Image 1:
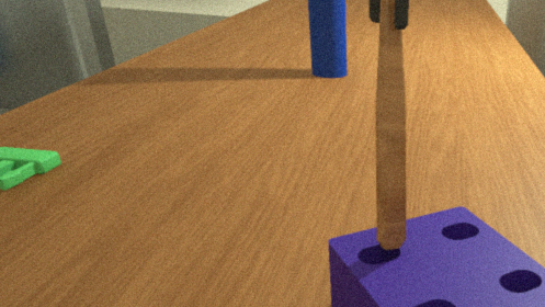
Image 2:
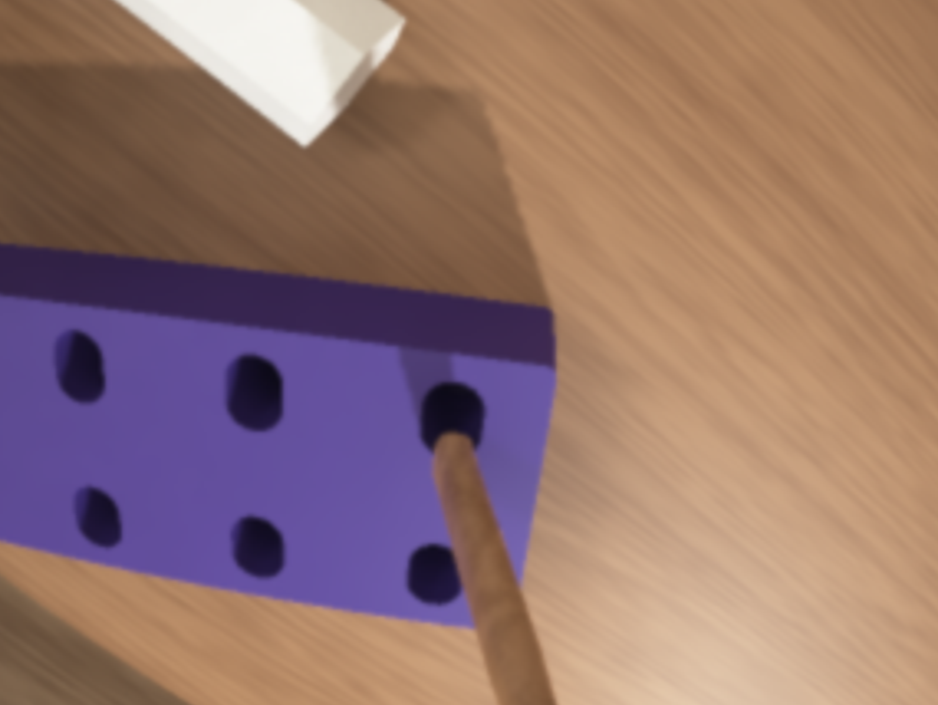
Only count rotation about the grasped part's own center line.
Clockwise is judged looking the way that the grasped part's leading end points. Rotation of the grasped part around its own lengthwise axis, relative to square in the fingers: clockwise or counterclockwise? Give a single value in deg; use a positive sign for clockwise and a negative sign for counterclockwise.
+11

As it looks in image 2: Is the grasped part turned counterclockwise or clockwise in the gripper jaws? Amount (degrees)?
clockwise, 11 degrees

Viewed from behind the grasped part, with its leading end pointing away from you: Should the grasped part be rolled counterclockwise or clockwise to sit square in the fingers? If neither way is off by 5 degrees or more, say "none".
counterclockwise

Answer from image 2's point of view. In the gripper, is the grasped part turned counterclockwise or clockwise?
clockwise
